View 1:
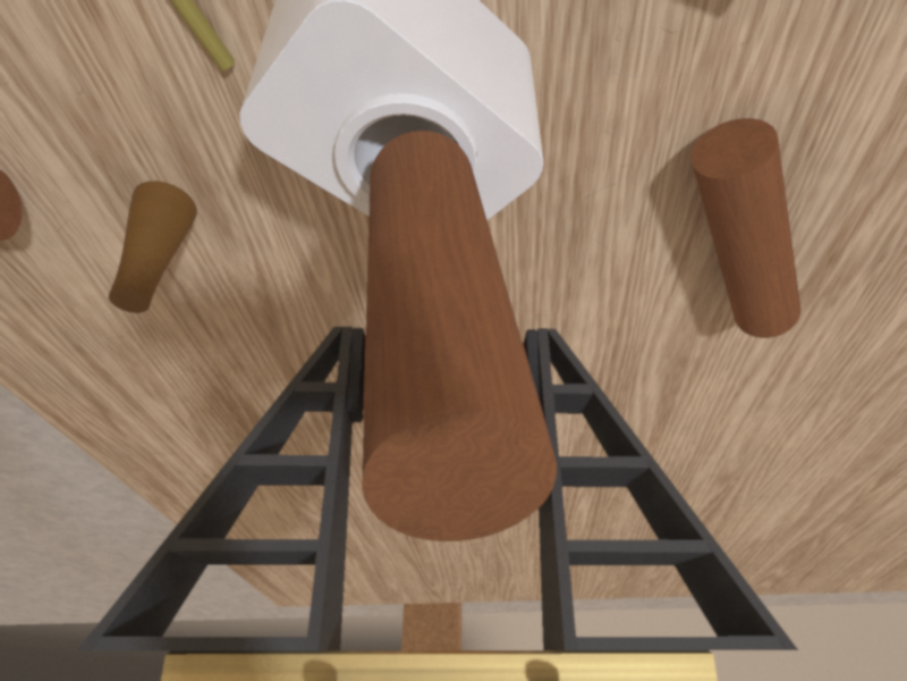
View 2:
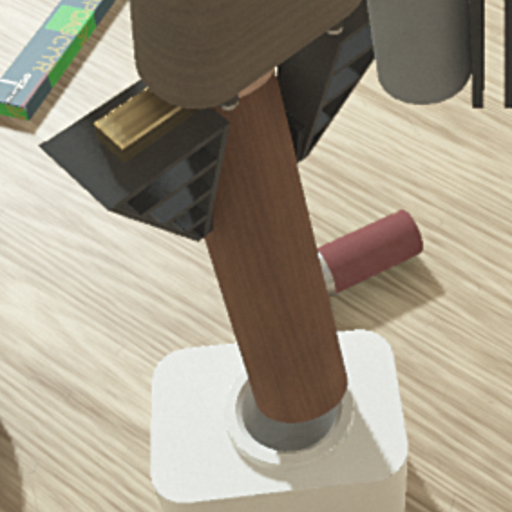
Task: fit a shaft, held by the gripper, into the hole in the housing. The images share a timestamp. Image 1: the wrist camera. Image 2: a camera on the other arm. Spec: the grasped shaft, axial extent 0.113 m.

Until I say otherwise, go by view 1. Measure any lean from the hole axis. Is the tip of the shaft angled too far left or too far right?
Too far left
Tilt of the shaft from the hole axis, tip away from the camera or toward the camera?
Away
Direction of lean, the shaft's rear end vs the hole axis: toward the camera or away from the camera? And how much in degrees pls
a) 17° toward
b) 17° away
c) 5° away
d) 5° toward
a
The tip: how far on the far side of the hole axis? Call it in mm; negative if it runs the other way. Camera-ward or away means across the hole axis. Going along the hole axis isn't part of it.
0.9
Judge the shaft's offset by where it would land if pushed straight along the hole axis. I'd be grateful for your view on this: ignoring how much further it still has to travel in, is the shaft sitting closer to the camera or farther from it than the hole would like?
farther
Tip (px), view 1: [422, 182]
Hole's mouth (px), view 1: [406, 164]
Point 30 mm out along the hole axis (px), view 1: [401, 236]
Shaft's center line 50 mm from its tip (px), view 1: [433, 271]
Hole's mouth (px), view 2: [289, 405]
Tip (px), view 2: [301, 387]
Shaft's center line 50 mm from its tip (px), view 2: [268, 266]
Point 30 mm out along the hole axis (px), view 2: [282, 356]
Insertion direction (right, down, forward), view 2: [-0.01, 0.64, 0.77]
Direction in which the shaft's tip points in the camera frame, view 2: [0.15, 0.81, 0.57]
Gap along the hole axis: 6.5 mm
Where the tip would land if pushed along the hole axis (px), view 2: [302, 397]
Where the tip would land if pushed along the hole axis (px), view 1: [422, 167]
